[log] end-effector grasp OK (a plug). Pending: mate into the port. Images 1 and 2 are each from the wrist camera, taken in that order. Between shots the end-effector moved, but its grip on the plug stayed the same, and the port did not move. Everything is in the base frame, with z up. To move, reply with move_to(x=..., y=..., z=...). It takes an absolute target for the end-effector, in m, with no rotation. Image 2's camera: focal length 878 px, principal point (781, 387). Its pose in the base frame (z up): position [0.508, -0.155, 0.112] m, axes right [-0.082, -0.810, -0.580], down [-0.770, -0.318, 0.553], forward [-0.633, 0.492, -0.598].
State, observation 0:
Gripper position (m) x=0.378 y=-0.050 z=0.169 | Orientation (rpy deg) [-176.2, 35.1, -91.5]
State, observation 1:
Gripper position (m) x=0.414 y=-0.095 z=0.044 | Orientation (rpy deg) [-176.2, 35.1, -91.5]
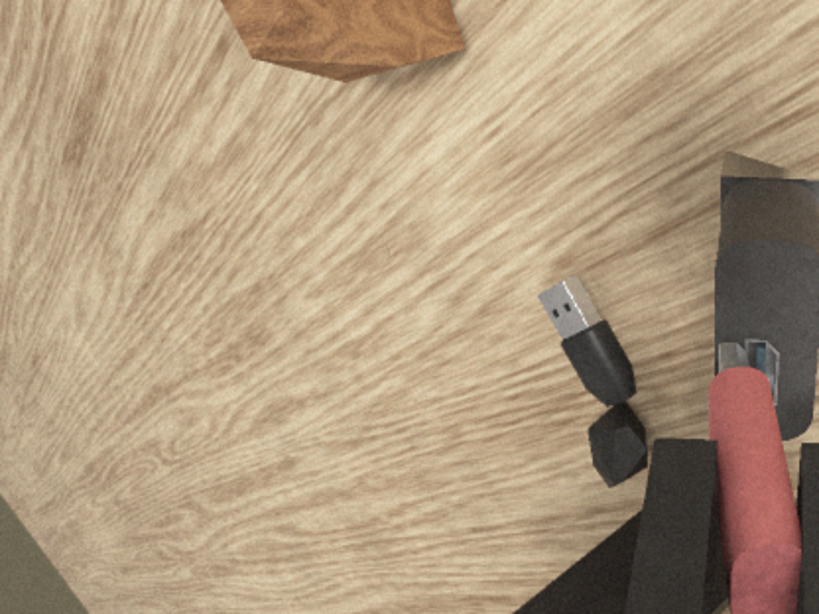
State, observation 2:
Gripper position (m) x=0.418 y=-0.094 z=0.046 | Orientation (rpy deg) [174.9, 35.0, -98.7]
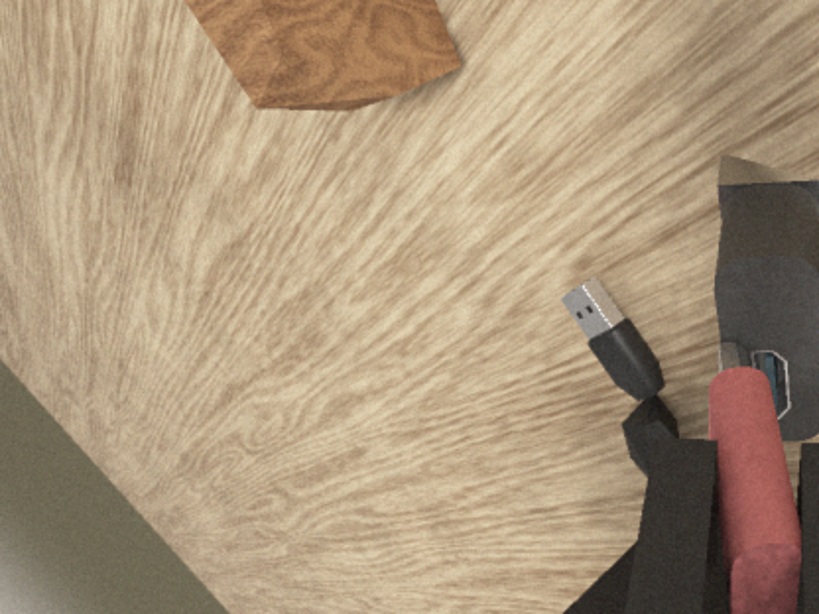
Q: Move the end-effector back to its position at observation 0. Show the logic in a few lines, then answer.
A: Now at x=0.418 y=-0.094 z=0.046
Move by x=-0.040 y=0.044 z=0.123
x: 0.418 - 0.040 = 0.378
y: -0.094 + 0.044 = -0.050
z: 0.046 + 0.123 = 0.169
=> move_to(x=0.378, y=-0.050, z=0.169)
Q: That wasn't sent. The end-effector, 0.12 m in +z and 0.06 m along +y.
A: move_to(x=0.418, y=-0.034, z=0.166)
